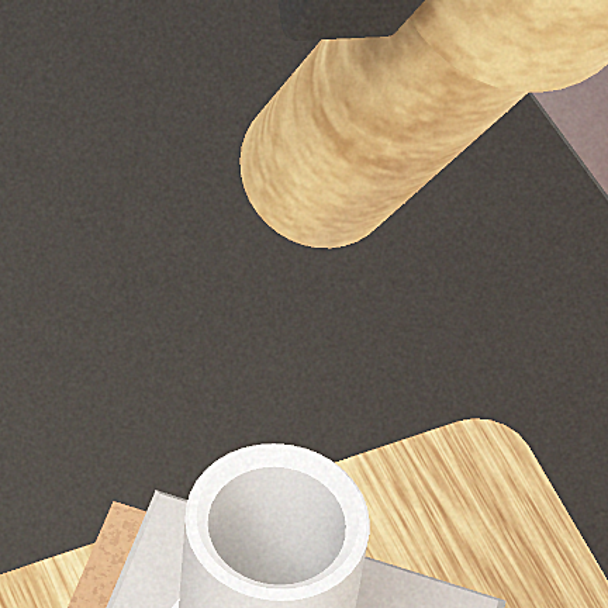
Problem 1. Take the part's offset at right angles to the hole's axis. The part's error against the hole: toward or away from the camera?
Away
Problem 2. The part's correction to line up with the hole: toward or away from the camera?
Toward
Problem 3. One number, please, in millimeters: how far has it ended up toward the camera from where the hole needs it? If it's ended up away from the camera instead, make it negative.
-2.1 mm
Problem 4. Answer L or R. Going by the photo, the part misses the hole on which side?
L
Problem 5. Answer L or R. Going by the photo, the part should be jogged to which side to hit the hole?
R
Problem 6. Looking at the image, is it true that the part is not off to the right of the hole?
Yes
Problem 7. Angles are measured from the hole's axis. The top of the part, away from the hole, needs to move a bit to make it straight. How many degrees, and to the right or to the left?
15° to the left
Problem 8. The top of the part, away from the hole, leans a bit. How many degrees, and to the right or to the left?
15° to the right
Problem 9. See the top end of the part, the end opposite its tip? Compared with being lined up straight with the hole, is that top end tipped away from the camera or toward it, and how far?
Toward the camera, 19 degrees.
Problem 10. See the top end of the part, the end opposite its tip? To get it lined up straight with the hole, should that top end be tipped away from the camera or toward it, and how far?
Away from the camera, 19 degrees.
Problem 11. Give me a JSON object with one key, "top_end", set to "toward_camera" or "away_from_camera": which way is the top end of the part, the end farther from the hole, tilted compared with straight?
{"top_end": "toward_camera"}
